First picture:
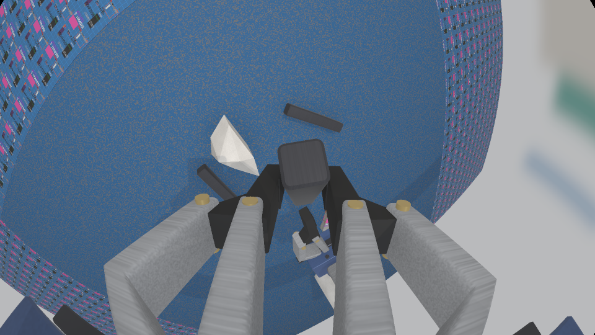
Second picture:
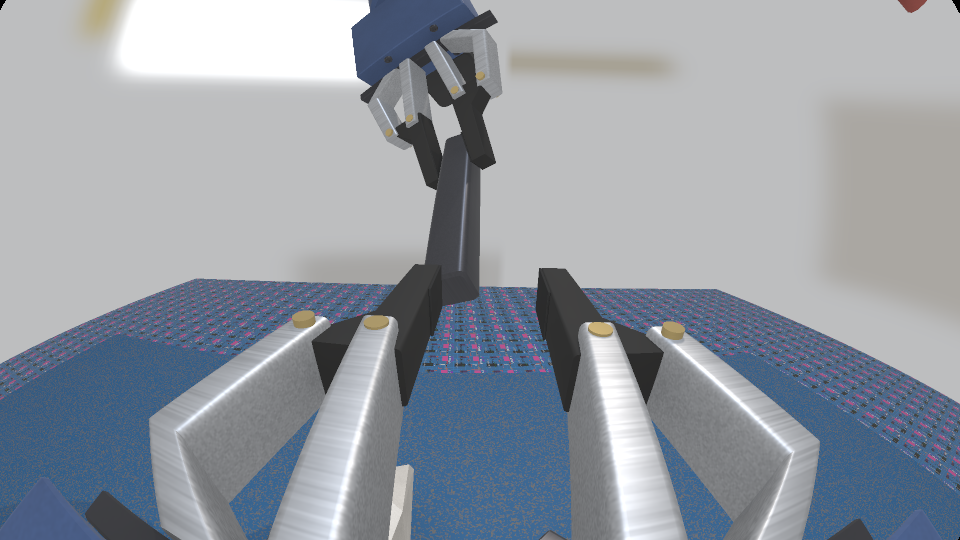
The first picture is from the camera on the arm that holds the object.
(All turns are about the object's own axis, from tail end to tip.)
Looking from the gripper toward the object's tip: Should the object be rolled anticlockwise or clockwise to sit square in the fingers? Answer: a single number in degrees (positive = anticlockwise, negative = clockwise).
-12
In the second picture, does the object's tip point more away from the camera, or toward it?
Toward
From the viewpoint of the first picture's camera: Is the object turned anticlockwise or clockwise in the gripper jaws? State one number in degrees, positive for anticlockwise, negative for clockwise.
+12
